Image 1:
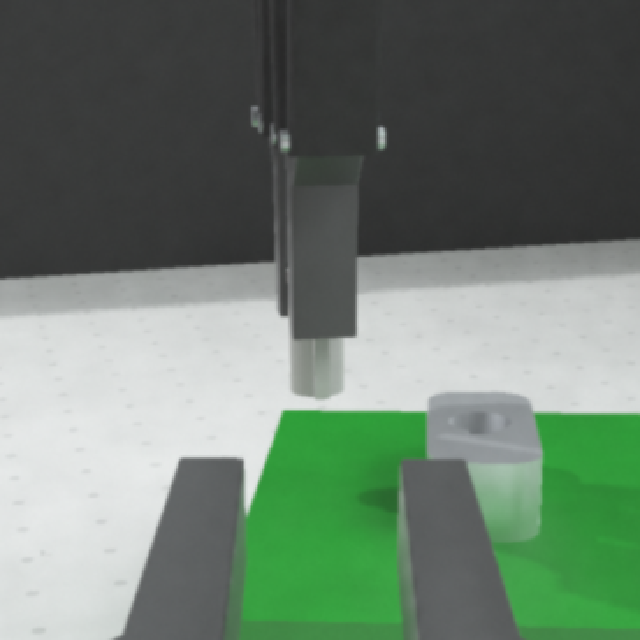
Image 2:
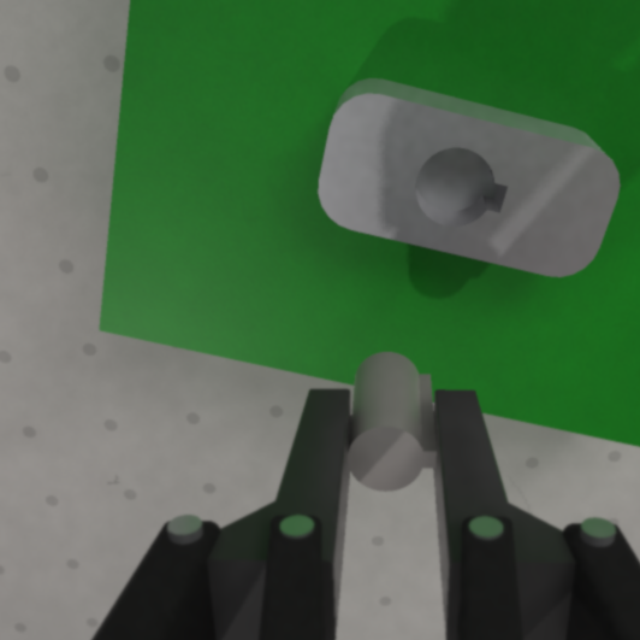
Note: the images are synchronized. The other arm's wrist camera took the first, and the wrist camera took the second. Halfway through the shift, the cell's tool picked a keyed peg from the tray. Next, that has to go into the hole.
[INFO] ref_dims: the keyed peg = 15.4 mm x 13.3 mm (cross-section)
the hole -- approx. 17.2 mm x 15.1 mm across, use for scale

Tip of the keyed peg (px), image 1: (317, 389)
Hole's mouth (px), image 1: (480, 421)
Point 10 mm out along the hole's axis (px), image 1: (481, 381)
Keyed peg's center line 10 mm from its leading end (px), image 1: (316, 350)
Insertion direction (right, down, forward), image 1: [0.01, 0.94, 0.33]
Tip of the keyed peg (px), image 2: (387, 381)
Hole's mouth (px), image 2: (455, 187)
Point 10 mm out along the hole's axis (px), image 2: (458, 202)
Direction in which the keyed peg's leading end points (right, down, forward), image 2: [0.00, -0.46, 0.89]
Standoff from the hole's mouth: 6.6 mm
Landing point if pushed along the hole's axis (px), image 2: (387, 367)
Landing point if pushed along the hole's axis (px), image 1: (317, 415)
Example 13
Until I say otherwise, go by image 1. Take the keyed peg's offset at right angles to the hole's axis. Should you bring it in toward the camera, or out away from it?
In toward the camera
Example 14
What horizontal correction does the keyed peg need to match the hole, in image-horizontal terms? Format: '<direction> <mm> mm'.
right 39.8 mm
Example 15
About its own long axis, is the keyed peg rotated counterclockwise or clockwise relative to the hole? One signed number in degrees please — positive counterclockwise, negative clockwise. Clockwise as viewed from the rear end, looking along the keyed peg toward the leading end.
13
